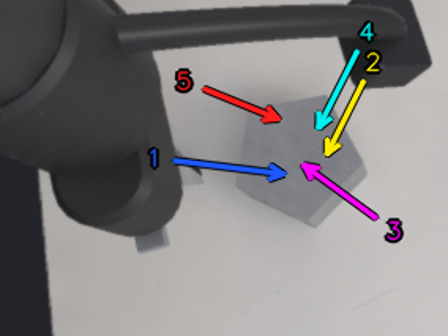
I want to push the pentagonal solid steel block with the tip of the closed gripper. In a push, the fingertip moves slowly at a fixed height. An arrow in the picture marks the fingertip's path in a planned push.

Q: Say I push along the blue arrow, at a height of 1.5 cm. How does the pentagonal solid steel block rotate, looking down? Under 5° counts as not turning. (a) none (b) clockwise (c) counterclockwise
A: c
